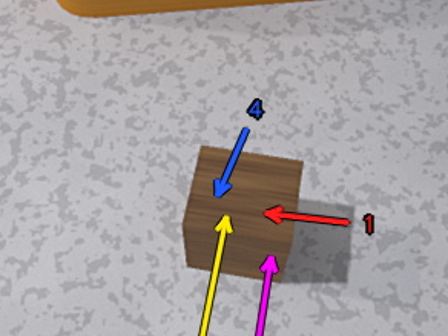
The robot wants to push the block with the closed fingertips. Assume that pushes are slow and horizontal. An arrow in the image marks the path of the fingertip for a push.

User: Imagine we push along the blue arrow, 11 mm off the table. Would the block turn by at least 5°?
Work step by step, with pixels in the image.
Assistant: The push goes from (246, 129) to (218, 194).
In the image, it goes mostly down.
The center of mass is at (242, 216). Projected to the push's height, it's at (241, 223).
The push's line passes left of the center of mass.
Pushing down, left of the center of mass, turns it counterclockwise.
Answer: Yes
